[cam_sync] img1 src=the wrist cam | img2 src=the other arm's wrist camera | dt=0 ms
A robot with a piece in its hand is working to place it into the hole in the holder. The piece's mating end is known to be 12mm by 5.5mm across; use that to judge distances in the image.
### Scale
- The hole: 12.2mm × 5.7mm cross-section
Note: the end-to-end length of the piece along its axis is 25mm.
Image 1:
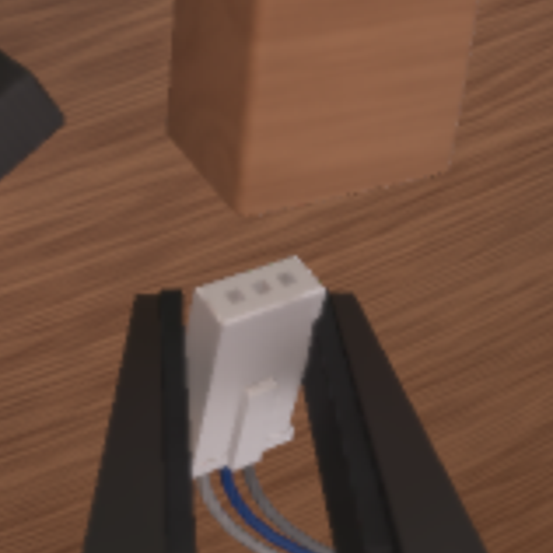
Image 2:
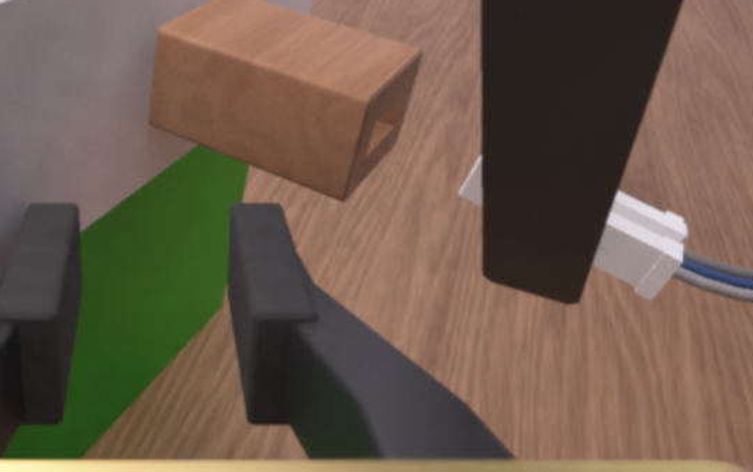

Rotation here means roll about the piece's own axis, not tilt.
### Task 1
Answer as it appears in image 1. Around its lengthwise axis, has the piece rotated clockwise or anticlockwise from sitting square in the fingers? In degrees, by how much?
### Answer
Anticlockwise, 28 degrees

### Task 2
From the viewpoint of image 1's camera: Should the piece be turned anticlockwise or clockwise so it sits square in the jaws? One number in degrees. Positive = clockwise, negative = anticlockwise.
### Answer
28

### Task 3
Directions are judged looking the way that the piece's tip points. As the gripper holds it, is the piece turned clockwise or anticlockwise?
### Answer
Clockwise

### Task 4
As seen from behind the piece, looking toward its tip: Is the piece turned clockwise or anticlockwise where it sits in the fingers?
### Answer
Clockwise
